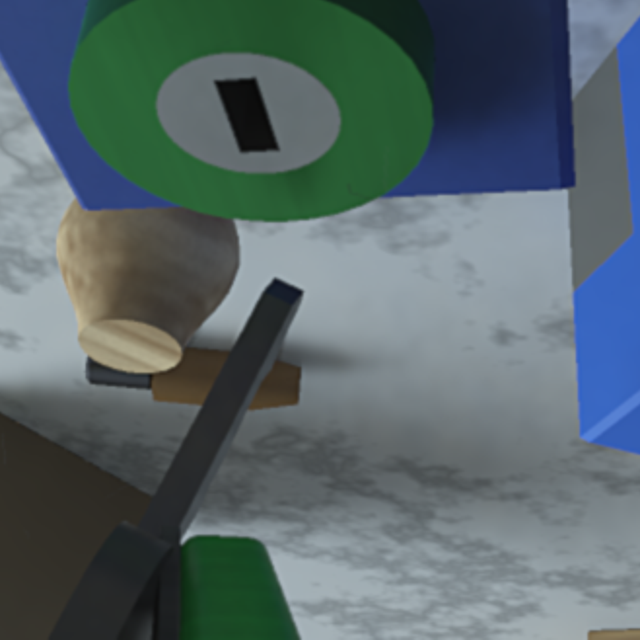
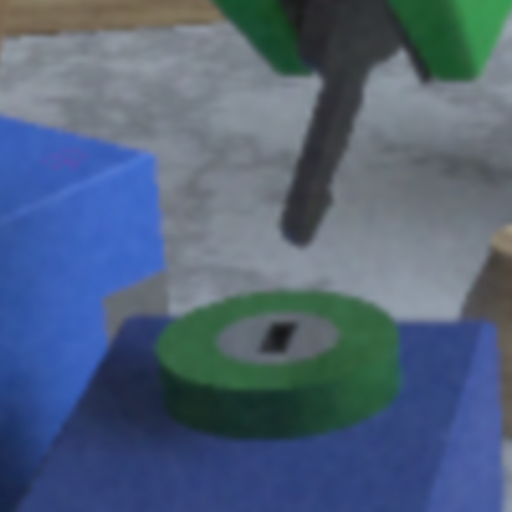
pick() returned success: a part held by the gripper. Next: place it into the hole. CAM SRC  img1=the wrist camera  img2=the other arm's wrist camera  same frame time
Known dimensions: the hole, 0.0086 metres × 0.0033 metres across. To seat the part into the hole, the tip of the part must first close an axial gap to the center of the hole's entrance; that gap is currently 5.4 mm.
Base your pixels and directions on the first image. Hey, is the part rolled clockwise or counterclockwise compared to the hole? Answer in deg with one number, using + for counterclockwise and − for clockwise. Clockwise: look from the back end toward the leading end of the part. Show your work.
Across its leading end, its midline runs from (273, 283) to (302, 296)
Matched to the hole, that would run from (273, 285) to (302, 294)
So it's rolled about 19° clockwise
Final answer: -19

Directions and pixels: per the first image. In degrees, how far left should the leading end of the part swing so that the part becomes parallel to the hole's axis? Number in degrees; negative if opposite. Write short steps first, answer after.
Leading end at (288, 290)
20 mm back along its center line: (177, 504)
If it were straight, that would be at (262, 522)
The difference has a component of 86.8 px left
At about 13.49 px/mm, that's 86.8 / 13.49 = 6.4 mm
Its back end leans asin(6.4 / 20) = 19° that way, so its leading end points right
Final answer: +19

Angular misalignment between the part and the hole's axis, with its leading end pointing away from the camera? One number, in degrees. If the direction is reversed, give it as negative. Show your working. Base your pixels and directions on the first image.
If it were straight, the part would be seen about 58° from end-on
It's seen about 64° from end-on
Its back end leans 64 - 58 = 6° farther from the camera, so its leading end points closer to the camera
Final answer: -6

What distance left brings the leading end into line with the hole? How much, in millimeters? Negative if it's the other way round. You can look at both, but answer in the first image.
+4.9

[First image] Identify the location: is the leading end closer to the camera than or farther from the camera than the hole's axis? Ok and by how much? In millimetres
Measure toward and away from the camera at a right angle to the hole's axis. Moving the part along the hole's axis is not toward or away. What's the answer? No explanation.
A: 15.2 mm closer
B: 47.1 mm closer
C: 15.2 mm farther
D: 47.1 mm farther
C
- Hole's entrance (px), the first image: (247, 116)
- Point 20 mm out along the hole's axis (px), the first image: (213, 347)
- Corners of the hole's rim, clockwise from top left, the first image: (213, 79), (256, 76), (280, 150), (240, 152)
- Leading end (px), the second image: (297, 241)
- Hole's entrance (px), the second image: (278, 337)
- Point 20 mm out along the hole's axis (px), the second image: (265, 178)
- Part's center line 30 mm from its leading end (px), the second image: (365, 21)
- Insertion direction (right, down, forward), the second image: [-0.02, 0.91, 0.41]
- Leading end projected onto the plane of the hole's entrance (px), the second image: (300, 282)
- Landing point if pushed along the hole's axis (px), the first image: (294, 236)

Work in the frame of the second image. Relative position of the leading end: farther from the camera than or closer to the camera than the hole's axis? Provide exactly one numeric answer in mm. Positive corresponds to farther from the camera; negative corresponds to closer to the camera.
+15.7

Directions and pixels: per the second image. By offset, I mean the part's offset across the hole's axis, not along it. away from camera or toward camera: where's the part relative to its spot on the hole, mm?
away from camera, 15.7 mm

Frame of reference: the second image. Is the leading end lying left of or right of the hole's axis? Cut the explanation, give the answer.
Right
